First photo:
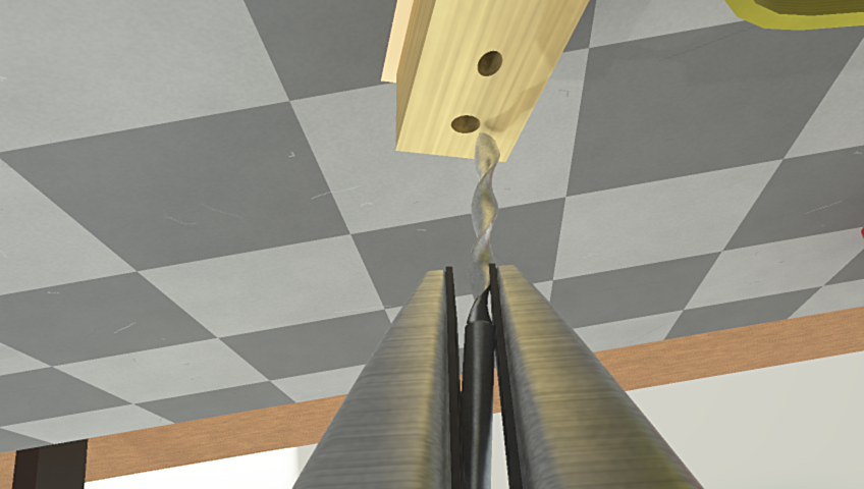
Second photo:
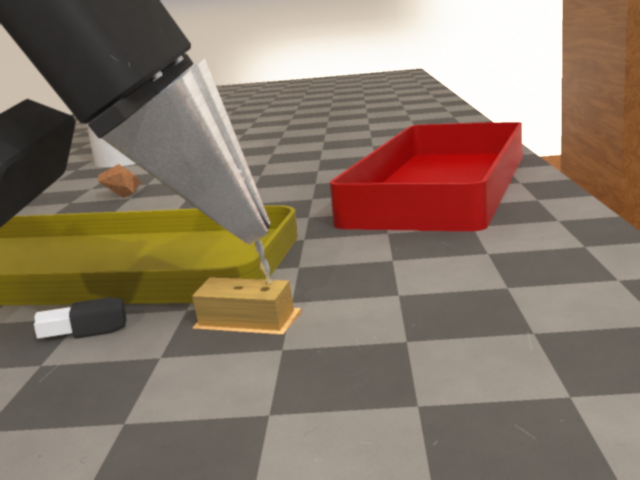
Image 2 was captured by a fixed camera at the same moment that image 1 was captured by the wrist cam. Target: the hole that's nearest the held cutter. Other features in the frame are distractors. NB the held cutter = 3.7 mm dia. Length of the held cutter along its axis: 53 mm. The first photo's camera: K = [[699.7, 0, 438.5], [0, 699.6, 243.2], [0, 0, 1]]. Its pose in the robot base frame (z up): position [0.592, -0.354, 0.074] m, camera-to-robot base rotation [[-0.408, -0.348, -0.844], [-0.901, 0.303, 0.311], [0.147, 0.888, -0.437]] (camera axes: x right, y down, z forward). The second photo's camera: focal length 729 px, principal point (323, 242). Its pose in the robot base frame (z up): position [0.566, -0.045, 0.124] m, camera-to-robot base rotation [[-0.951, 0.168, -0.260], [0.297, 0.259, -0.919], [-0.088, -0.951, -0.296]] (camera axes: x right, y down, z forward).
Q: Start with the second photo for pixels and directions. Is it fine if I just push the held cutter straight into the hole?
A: No. Tilt the held cutter's back end 5° right and 4° away from the camera, pivoting on its leading end. Move the held cutter 2.3 mm left and 2.6 mm towards the camera. Then push it straight in.
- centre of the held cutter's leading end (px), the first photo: (487, 139)
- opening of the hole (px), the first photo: (465, 124)
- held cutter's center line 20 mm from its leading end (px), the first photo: (482, 260)
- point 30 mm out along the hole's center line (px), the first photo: (475, 324)
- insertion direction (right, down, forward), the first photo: [-0.02, -0.88, 0.47]
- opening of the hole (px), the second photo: (264, 289)
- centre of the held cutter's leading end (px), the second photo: (269, 282)
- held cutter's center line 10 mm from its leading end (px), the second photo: (263, 262)
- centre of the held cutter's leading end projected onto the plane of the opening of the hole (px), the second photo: (269, 285)
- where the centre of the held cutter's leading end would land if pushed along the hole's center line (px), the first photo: (487, 130)
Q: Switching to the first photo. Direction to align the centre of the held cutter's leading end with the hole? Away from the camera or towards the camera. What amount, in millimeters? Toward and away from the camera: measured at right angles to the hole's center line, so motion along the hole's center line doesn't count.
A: 1.8 mm towards
